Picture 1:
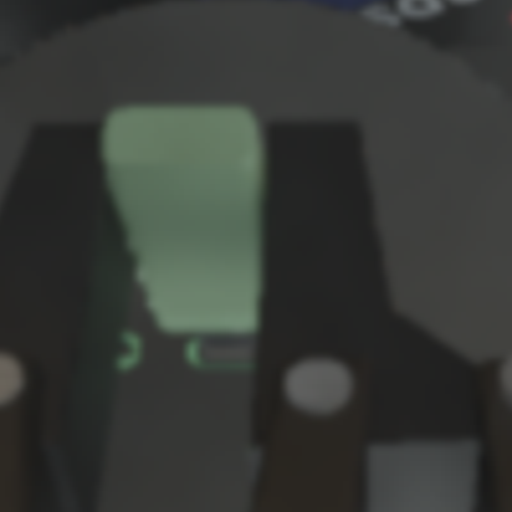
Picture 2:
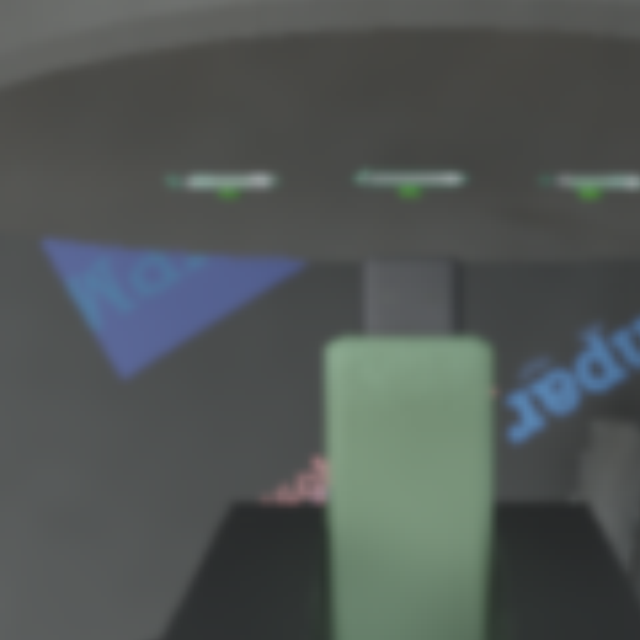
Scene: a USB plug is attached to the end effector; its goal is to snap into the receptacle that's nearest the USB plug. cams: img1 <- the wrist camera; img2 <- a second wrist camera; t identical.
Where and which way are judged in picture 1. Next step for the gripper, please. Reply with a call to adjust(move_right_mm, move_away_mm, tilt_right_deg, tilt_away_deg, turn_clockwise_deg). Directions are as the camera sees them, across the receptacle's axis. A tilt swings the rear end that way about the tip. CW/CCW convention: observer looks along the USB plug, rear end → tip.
adjust(0.0, 0.0, 0, 0, 0)
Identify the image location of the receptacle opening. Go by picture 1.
(230, 351)
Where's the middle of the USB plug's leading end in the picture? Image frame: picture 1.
(225, 330)
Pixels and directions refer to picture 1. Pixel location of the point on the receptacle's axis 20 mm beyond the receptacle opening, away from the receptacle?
(214, 285)
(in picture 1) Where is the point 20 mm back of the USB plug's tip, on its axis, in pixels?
(207, 257)
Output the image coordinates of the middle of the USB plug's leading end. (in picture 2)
(410, 258)
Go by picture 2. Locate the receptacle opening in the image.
(410, 178)
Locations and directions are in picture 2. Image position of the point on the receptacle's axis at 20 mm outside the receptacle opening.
(410, 415)
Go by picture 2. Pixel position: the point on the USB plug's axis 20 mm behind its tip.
(410, 497)
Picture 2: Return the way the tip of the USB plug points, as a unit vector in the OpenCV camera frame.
[0.00, -1.00, -0.10]
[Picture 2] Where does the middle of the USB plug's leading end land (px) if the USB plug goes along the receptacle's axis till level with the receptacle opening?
(410, 178)
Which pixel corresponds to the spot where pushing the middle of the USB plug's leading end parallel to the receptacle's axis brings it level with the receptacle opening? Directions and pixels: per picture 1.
(230, 351)
